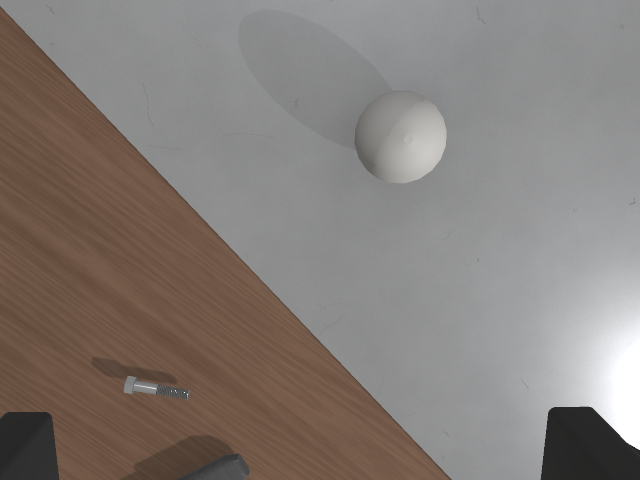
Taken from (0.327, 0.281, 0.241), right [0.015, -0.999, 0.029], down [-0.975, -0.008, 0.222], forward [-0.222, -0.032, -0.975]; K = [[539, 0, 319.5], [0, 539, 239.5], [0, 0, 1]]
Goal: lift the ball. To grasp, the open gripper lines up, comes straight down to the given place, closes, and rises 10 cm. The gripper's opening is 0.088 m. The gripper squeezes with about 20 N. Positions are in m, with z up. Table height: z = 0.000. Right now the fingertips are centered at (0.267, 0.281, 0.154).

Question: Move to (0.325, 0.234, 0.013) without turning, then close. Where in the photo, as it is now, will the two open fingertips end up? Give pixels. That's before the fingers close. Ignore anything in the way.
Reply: (312, 122) and (522, 123)

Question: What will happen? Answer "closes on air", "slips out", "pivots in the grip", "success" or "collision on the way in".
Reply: success

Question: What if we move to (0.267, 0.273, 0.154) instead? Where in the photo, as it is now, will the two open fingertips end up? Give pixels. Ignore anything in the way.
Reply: (101, 457) and (583, 451)
